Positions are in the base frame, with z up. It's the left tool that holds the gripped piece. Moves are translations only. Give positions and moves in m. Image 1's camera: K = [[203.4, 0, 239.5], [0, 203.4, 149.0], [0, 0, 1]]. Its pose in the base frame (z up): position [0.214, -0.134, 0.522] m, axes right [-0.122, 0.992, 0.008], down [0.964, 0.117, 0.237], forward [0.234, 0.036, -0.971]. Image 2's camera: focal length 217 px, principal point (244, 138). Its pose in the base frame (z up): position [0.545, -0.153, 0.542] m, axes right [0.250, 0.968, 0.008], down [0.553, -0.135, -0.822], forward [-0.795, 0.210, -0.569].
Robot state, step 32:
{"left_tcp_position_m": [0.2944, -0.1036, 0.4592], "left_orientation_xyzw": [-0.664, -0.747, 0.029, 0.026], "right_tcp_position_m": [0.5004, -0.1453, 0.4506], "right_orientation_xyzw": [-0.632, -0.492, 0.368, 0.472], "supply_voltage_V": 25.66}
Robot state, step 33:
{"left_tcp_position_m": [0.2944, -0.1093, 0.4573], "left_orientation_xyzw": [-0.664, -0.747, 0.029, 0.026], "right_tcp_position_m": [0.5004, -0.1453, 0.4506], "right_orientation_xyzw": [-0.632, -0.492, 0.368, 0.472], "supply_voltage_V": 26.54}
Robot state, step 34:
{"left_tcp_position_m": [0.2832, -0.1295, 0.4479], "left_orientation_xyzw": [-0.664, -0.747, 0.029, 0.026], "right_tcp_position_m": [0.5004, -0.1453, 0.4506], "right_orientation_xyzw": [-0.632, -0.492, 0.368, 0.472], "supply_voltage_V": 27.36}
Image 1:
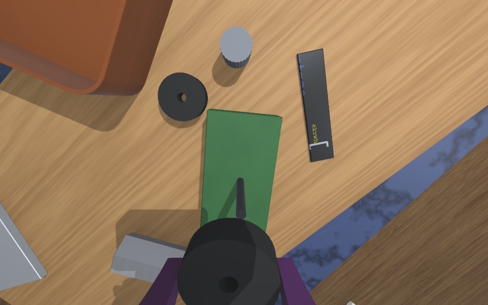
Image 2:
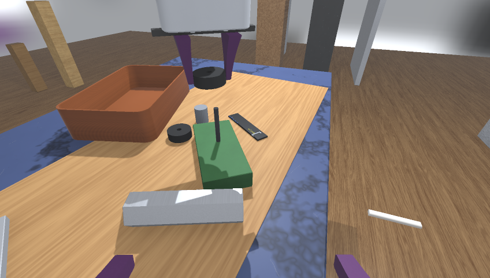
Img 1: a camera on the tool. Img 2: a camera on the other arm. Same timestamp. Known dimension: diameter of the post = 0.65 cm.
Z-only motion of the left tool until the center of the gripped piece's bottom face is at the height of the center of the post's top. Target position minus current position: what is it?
[0.0000, 0.0000, -0.0346]
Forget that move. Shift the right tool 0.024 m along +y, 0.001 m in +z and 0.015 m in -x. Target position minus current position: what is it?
[-0.0150, 0.0240, 0.0010]
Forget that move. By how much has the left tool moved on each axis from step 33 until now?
[-0.0112, -0.0202, -0.0094]
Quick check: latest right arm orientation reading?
[-0.632, -0.492, 0.368, 0.472]
